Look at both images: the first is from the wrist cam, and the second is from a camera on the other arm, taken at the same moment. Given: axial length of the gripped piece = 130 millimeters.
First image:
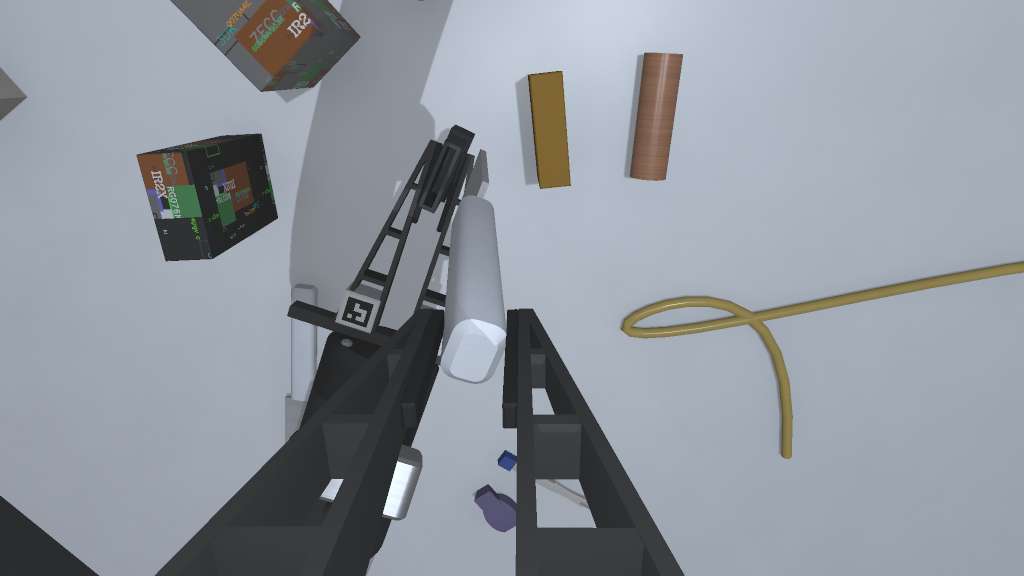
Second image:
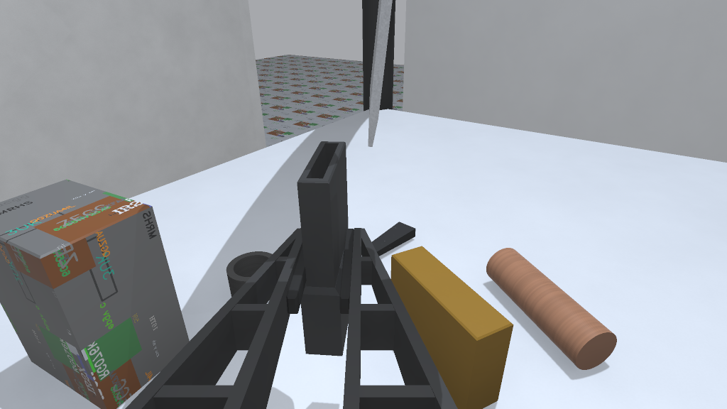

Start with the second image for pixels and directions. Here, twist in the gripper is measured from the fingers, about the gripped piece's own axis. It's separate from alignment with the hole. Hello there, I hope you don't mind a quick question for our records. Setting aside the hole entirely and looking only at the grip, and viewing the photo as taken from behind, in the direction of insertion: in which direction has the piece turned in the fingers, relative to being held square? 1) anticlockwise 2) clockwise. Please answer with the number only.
2

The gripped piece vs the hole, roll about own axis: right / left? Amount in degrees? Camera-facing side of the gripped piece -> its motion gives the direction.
3.9 degrees right

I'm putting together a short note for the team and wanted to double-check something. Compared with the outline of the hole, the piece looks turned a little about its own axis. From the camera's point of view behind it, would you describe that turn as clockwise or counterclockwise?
Counterclockwise

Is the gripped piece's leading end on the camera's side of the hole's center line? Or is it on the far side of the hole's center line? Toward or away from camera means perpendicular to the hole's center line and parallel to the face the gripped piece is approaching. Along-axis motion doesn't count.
far side

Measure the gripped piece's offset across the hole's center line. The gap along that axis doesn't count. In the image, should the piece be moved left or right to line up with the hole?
Left

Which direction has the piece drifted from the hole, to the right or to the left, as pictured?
It has drifted to the right.

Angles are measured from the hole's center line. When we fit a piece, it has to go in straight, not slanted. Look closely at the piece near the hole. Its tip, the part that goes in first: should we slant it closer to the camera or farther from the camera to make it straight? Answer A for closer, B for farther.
A

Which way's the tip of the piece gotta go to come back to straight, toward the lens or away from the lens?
Toward

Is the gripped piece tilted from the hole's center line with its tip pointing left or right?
left
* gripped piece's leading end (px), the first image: (472, 174)
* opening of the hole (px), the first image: (439, 177)
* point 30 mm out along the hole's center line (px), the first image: (429, 191)
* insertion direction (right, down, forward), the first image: [0.00, -0.35, 0.94]
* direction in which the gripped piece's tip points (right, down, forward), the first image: [-0.06, -0.46, 0.89]
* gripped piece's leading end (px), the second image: (370, 130)
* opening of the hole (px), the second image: (324, 158)
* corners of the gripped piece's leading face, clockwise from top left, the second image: (369, 117), (372, 117), (372, 147), (368, 146)
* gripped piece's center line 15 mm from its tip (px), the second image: (376, 74)
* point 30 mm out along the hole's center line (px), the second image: (317, 35)
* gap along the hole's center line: 5.3 mm
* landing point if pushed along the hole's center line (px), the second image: (370, 149)
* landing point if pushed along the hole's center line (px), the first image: (473, 172)
